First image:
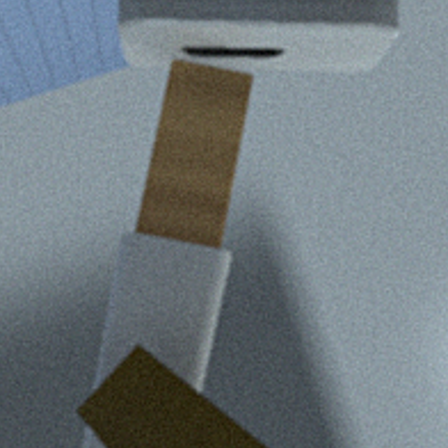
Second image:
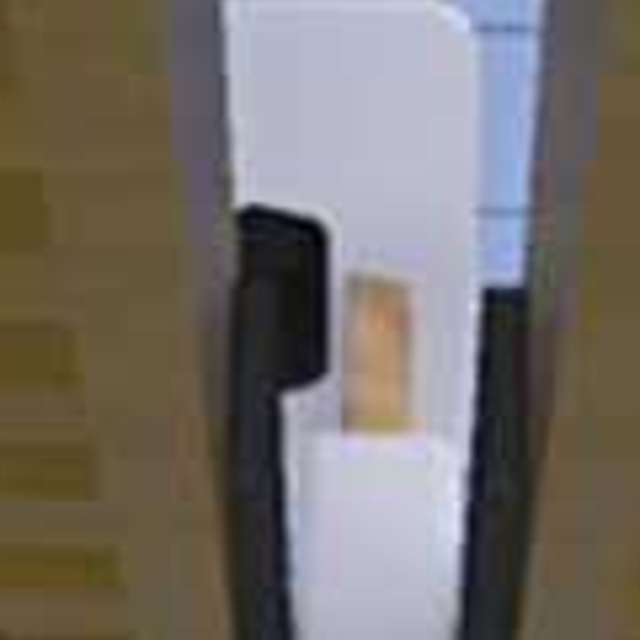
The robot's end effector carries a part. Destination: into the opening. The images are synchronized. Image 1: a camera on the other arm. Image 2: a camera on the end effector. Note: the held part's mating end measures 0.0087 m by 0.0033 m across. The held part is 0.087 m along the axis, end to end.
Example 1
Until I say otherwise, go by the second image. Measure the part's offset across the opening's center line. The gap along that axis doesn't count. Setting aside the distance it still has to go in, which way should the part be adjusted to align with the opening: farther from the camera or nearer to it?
Nearer
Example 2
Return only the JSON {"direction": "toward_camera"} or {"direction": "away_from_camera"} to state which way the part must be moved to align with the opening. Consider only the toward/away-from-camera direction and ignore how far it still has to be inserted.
{"direction": "toward_camera"}
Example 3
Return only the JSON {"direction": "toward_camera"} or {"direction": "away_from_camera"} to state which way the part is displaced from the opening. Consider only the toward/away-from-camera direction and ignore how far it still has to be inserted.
{"direction": "away_from_camera"}
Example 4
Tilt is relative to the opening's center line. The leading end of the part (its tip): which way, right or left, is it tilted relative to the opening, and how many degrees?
Right, 7°
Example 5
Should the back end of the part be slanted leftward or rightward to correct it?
It should be slanted rightward.
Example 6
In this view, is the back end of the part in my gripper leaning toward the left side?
Yes
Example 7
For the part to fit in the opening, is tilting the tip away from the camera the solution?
Yes
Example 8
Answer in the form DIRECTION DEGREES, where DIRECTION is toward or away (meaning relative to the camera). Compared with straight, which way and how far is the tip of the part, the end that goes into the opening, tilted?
toward 9
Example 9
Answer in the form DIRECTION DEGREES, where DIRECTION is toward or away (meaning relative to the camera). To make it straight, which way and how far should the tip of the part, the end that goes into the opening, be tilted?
away 9
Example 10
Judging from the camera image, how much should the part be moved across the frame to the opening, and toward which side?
4.5 mm toward the left
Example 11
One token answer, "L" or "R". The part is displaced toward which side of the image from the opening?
R
